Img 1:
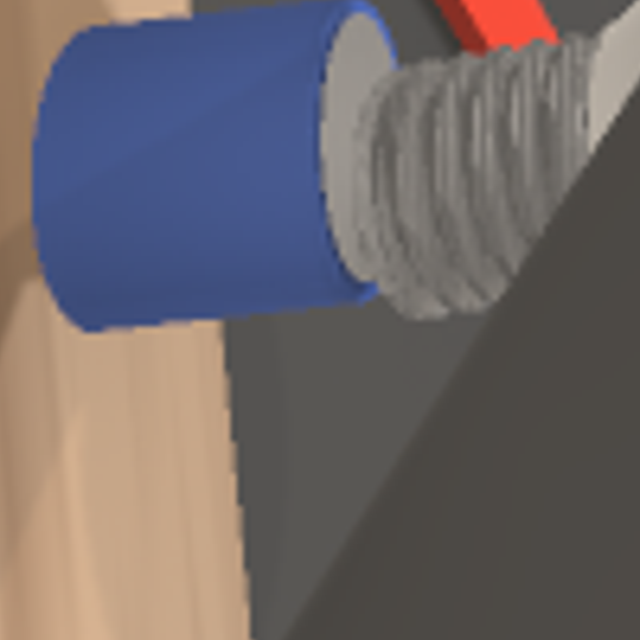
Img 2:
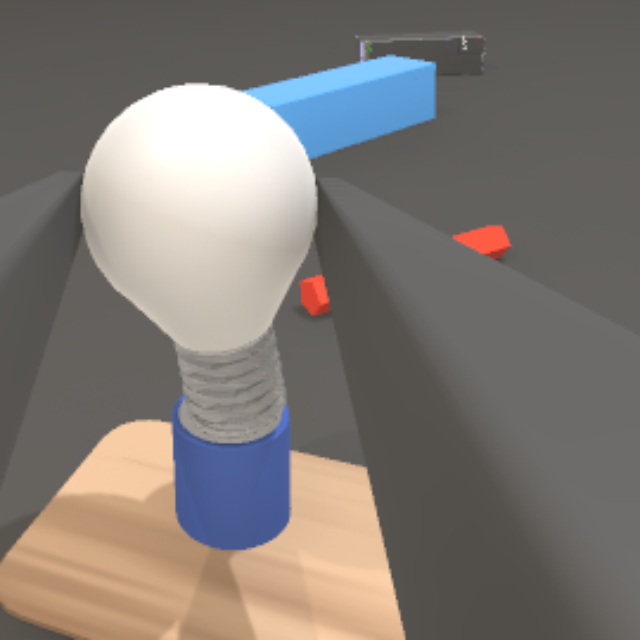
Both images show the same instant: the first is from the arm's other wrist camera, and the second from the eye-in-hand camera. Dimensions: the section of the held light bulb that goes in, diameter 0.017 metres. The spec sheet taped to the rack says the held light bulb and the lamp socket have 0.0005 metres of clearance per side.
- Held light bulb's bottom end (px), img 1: (405, 192)
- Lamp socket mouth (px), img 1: (365, 145)
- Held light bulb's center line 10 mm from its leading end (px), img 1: (541, 167)
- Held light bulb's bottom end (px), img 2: (237, 406)
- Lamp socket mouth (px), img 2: (230, 411)
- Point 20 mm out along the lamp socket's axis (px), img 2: (227, 305)
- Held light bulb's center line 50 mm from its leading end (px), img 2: (186, 133)
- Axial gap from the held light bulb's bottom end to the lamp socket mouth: 3.7 mm
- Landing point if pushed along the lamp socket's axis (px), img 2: (237, 426)
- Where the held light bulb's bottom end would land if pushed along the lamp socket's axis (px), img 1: (353, 198)
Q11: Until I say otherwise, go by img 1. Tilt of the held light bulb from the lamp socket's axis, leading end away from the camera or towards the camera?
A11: Away
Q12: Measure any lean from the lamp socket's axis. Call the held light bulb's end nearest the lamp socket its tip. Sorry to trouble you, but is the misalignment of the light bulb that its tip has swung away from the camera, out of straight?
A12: Yes
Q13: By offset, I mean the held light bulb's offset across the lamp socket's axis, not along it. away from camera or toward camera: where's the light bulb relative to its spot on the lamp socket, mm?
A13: toward camera, 2.9 mm
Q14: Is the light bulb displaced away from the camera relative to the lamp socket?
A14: No
